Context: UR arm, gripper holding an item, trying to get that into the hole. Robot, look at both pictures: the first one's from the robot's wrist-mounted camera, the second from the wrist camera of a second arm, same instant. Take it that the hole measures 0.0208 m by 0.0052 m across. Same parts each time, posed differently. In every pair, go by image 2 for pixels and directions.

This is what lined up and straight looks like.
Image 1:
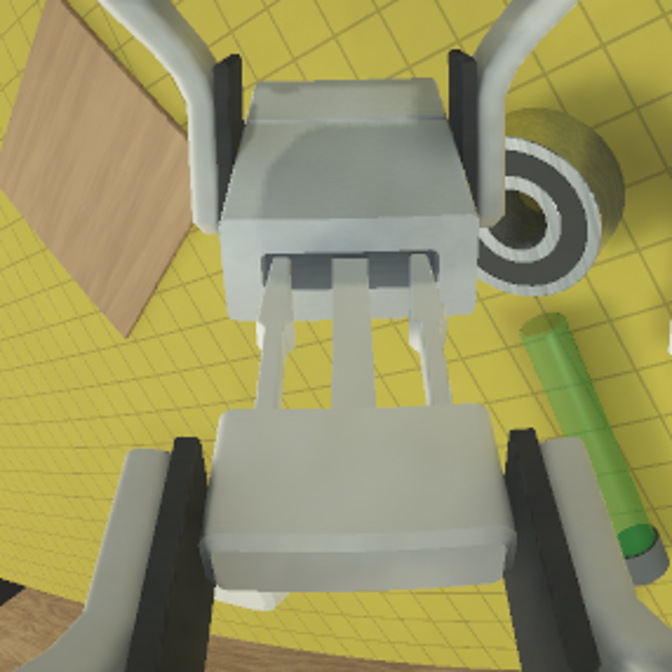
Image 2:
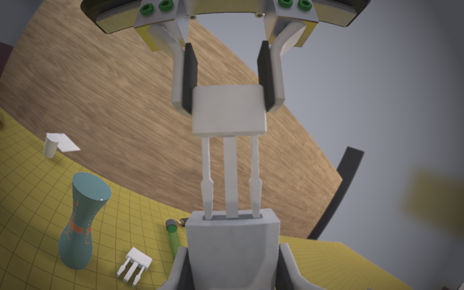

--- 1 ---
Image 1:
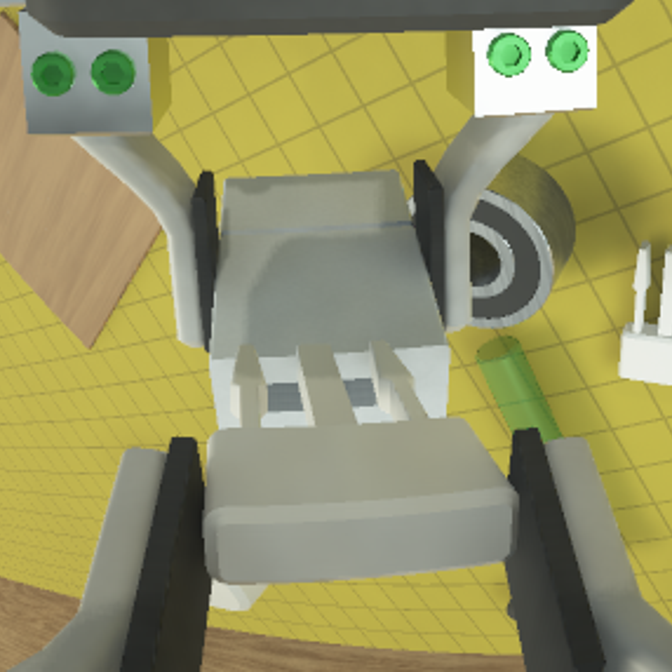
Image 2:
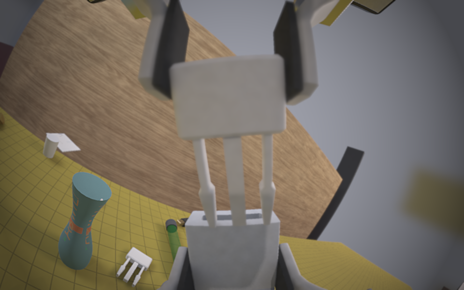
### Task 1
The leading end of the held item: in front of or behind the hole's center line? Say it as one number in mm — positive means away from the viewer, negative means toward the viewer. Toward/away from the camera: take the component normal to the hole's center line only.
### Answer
-8
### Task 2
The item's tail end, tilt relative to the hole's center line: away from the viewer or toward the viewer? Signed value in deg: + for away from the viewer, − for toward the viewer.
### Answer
-21.8
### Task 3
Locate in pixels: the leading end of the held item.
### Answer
[239, 222]
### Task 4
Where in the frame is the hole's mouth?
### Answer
[232, 217]
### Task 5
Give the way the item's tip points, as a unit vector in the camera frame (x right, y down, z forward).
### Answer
[0.08, 0.94, 0.34]
